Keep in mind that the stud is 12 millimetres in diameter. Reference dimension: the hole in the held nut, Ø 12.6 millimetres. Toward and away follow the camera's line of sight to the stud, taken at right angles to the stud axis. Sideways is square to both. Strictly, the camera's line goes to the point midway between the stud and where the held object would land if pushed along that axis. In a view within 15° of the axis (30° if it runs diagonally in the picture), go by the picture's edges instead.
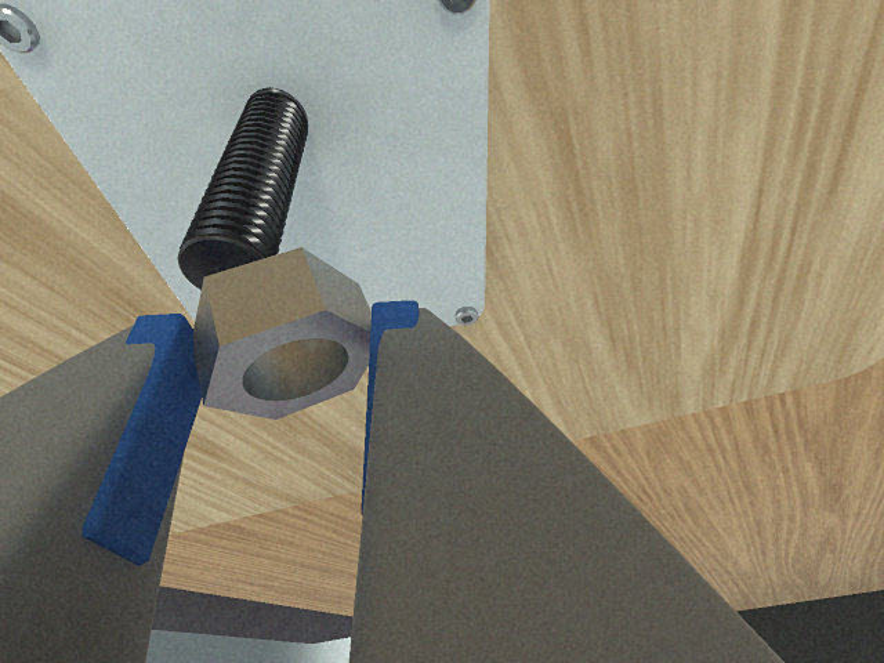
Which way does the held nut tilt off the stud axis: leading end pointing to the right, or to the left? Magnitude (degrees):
Left, 21°

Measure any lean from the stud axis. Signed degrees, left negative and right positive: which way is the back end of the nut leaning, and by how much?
+21°

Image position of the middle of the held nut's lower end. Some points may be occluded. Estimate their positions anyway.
(278, 309)

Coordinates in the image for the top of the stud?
(224, 271)

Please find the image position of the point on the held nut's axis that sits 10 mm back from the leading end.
(297, 370)

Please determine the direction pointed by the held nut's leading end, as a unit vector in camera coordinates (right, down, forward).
[-0.41, -0.76, 0.49]

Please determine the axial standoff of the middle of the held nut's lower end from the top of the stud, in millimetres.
5 mm

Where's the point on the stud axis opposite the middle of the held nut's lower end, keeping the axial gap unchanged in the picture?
(215, 298)

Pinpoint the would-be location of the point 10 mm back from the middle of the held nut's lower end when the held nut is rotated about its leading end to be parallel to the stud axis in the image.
(264, 371)

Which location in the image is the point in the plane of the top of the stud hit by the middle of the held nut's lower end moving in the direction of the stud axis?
(283, 283)
